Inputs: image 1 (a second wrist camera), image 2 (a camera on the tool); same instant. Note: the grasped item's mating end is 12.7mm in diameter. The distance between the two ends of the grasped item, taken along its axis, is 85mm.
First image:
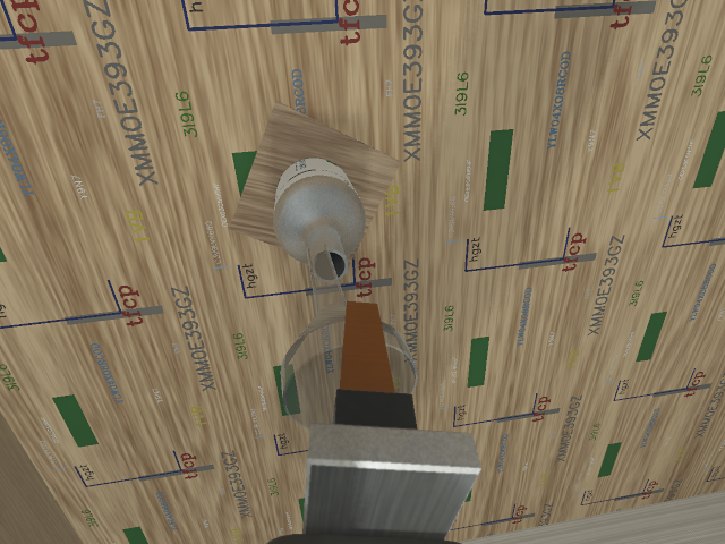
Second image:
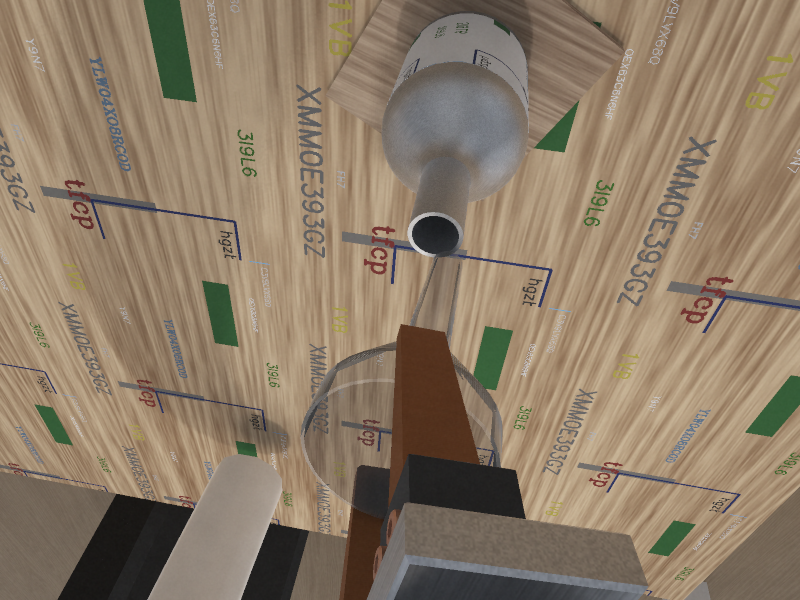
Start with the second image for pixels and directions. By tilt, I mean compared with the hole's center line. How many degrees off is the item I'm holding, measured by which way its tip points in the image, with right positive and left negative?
3°

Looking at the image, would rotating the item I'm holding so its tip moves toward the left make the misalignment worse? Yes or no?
No

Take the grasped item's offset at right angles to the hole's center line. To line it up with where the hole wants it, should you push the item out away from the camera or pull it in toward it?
Pull in

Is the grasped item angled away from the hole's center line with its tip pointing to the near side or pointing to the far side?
far side

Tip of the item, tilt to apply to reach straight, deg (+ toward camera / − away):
10°
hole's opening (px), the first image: (329, 266)
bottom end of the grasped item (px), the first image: (317, 249)
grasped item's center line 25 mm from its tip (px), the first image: (324, 279)
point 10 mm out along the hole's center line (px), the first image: (331, 275)
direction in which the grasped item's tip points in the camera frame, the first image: [-0.20, -0.58, 0.79]
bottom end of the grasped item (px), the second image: (447, 264)
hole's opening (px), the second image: (435, 235)
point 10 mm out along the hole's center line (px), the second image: (431, 254)
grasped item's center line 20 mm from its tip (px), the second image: (439, 296)
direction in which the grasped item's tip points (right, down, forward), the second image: [0.20, -0.51, 0.84]
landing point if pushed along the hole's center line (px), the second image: (447, 262)
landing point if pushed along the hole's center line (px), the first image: (316, 248)

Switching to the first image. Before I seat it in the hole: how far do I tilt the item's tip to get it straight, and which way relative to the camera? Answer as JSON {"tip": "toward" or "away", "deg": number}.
{"tip": "away", "deg": 10}
